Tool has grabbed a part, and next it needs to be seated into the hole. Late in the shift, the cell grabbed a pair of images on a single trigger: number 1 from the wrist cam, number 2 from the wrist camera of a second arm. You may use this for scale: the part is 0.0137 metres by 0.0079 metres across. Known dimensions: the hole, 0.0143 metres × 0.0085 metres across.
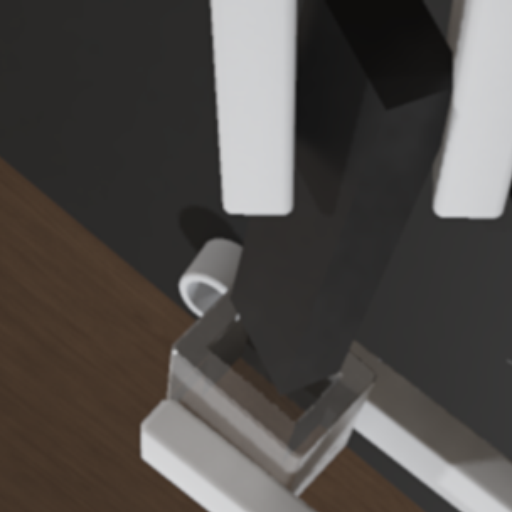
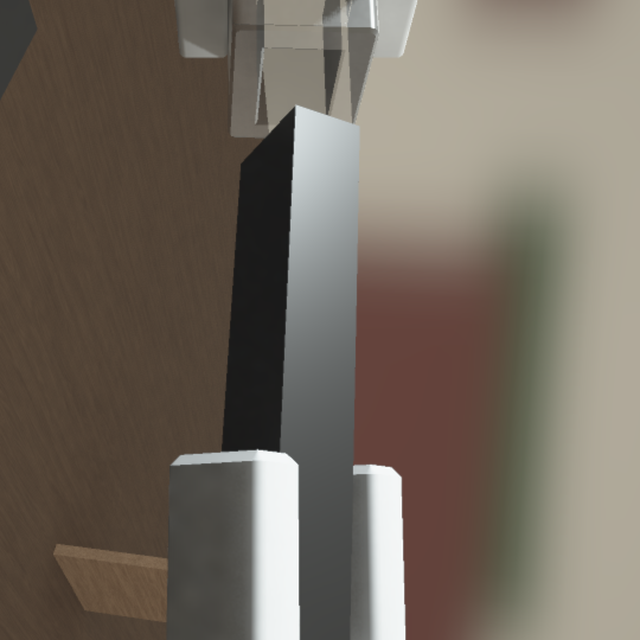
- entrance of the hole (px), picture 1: (275, 361)
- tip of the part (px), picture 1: (284, 335)
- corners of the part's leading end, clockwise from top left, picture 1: (229, 298), (288, 277), (338, 373), (280, 396)
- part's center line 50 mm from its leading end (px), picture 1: (378, 62)
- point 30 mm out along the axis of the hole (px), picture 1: (307, 243)
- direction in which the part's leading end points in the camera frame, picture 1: [-0.15, 0.27, 0.95]
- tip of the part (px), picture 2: (297, 145)
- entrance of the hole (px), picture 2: (297, 89)
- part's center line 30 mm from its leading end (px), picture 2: (286, 397)
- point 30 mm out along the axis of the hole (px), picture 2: (303, 330)
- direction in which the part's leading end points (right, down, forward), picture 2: [0.06, -0.94, 0.34]
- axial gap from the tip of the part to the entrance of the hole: 7.6 mm
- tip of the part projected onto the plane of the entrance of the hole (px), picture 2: (296, 88)
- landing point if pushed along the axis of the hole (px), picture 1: (277, 361)
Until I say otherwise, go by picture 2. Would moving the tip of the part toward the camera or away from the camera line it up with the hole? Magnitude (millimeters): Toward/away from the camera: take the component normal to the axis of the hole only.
away, 0.2 mm
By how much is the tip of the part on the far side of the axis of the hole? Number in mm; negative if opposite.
-0.2
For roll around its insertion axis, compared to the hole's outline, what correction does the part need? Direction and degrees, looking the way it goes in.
Counterclockwise 23°
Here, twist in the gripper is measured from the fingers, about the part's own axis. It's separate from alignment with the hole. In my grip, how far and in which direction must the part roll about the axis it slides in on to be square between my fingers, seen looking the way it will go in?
27° clockwise
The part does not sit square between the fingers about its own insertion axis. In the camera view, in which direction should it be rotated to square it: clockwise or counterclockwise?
Clockwise
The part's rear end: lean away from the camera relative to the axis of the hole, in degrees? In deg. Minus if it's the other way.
-1
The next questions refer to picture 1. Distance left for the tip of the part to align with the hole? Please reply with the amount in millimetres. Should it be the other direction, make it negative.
+0.2
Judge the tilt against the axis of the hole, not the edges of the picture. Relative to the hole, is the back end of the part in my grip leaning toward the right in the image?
Yes
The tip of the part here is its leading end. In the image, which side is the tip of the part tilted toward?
Left
